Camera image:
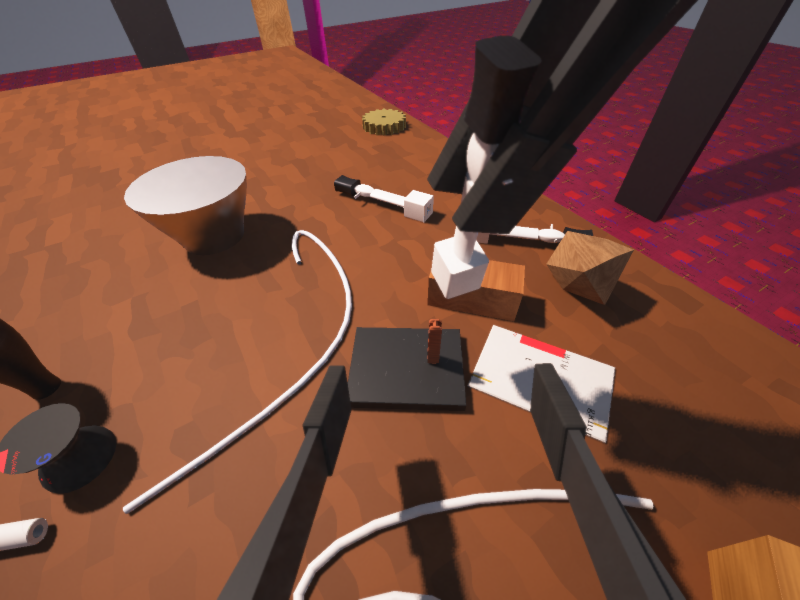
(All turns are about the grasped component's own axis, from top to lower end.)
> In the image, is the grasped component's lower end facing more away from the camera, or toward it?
Away
